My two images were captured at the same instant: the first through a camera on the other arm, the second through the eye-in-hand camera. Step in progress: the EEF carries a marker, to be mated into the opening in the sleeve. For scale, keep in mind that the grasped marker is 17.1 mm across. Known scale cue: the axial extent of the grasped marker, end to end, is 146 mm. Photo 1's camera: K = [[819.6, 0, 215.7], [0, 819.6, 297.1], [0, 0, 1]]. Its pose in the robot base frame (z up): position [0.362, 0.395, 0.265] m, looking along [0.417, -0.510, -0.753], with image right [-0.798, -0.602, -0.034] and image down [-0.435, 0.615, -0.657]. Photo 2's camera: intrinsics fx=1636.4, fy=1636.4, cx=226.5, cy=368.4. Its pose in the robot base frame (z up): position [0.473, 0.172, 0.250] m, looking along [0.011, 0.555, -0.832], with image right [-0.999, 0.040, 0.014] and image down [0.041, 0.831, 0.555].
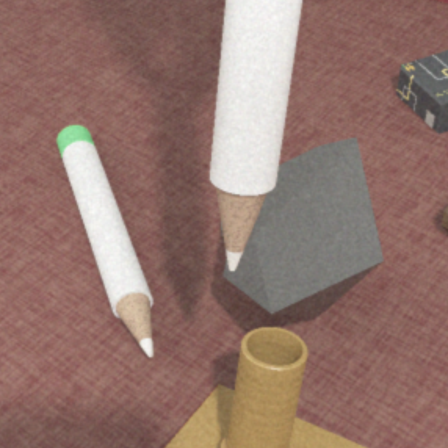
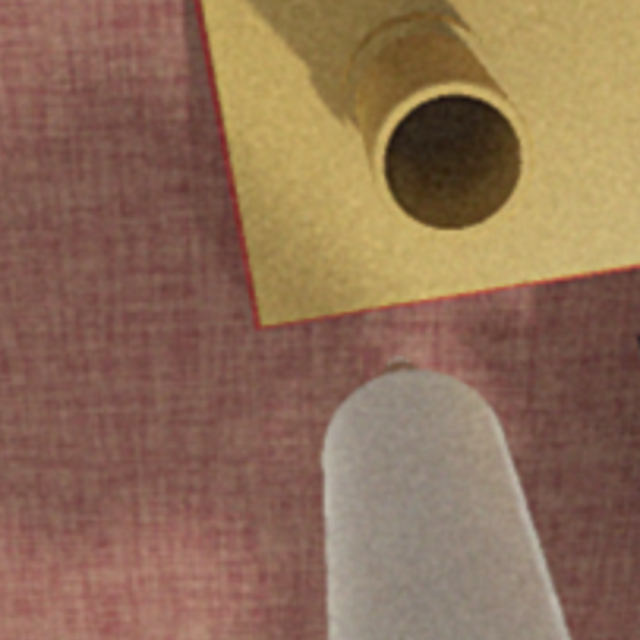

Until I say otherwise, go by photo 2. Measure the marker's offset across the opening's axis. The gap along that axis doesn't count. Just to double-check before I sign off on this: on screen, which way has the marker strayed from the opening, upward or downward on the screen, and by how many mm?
Downward, 16 mm

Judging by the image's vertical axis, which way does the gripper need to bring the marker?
Up

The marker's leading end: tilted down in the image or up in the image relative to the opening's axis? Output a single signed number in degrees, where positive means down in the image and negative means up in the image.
0

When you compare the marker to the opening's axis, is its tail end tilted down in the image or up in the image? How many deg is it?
0°

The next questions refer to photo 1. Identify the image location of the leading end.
(232, 269)

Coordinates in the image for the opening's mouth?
(274, 347)

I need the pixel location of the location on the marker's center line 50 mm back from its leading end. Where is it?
(252, 96)

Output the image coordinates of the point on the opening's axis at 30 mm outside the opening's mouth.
(288, 265)

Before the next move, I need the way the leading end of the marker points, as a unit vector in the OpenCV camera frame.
[-0.09, 0.82, 0.57]

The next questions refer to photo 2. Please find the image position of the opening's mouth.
(452, 162)

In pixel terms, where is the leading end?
(397, 363)

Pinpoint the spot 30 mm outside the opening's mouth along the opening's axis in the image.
(479, 218)

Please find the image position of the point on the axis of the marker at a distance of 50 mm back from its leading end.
(431, 555)

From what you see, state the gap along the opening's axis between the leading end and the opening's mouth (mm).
32 mm

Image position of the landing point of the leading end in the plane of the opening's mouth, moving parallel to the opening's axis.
(381, 284)

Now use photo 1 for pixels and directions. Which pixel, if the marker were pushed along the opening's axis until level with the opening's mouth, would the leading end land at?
(221, 358)
